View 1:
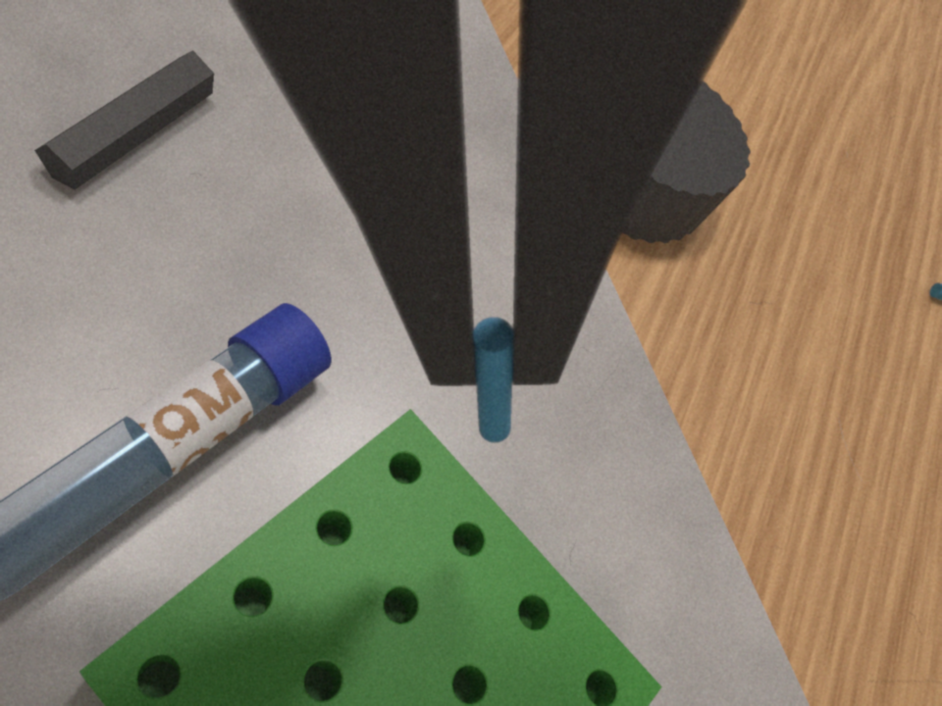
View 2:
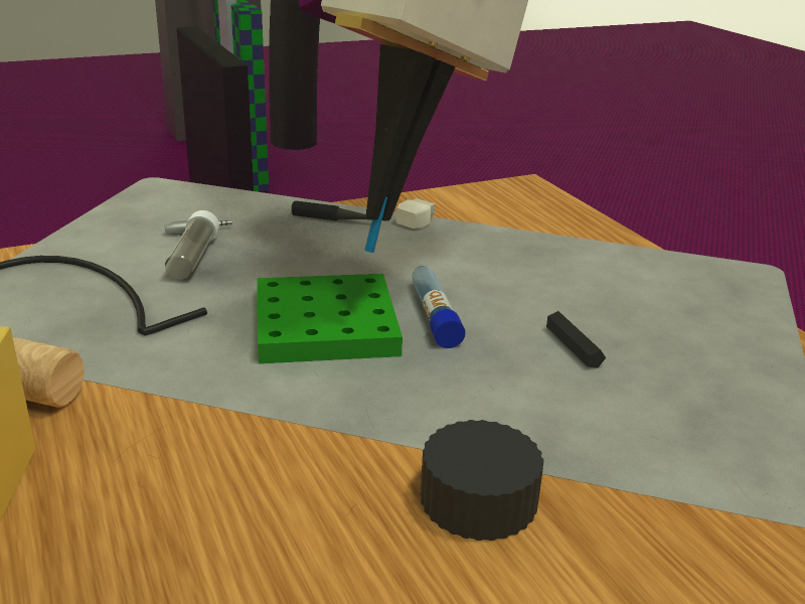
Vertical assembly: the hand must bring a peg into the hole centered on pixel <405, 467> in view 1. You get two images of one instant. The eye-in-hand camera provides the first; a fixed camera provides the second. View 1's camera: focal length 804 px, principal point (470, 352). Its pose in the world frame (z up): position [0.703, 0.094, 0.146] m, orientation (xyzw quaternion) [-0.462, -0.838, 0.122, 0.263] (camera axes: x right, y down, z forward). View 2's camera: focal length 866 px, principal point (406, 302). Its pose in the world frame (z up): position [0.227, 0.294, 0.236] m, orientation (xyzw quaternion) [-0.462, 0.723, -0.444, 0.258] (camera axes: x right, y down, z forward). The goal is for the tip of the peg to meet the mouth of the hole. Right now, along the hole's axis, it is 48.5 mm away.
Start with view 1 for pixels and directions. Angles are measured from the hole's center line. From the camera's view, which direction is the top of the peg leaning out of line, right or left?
Left
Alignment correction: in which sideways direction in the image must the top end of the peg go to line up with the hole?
Right
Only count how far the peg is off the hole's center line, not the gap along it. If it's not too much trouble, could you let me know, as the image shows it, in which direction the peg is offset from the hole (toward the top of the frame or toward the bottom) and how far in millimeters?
Toward the bottom of the frame, 9.3 mm
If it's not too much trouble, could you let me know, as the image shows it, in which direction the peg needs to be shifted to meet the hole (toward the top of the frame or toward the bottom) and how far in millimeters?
Toward the top of the frame, 9.3 mm
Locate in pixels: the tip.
(494, 427)
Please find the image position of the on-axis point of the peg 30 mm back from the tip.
(493, 341)
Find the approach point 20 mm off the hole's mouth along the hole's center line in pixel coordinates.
(430, 435)
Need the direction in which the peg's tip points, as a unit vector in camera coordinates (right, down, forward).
[0.03, 0.47, 0.88]
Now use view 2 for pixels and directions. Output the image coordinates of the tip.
(369, 251)
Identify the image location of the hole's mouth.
(383, 328)
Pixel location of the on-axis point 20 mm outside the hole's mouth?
(384, 298)
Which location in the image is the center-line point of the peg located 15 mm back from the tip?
(375, 225)
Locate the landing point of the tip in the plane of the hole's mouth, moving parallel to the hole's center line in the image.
(367, 325)
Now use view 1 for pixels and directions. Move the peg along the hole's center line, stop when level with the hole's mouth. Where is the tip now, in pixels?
(417, 509)
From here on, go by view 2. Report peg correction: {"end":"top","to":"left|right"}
{"end":"top","to":"left"}
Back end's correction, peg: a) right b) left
b
